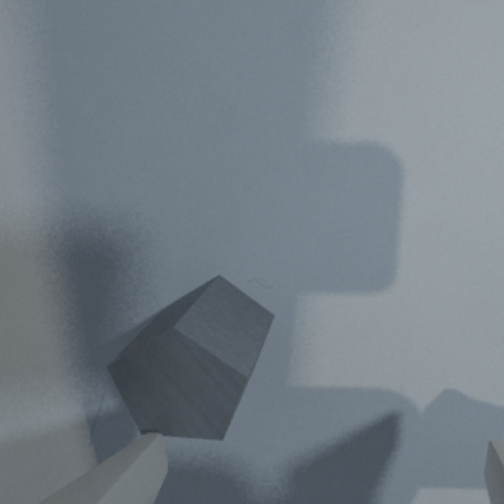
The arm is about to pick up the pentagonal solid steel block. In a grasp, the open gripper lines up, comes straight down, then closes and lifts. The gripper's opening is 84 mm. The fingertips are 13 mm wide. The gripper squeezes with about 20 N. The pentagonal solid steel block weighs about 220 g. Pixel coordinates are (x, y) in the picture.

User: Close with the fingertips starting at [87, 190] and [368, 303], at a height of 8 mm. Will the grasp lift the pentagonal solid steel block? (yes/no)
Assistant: no
